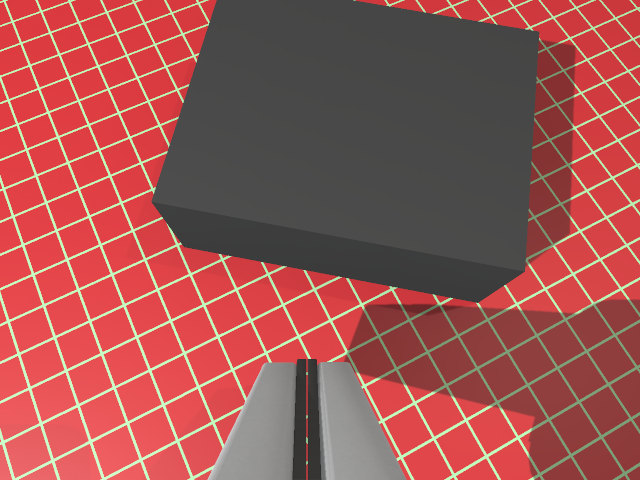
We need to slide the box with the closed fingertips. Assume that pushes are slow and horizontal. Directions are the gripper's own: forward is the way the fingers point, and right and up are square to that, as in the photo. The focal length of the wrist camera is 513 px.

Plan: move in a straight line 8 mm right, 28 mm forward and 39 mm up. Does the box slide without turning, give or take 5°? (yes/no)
yes

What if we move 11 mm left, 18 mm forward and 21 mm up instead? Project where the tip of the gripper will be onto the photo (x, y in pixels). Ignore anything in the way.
(259, 263)

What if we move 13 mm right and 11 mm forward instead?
(362, 359)

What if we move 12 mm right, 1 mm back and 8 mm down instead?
(365, 424)

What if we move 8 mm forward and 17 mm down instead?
(306, 433)

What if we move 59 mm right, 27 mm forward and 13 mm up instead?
(539, 282)
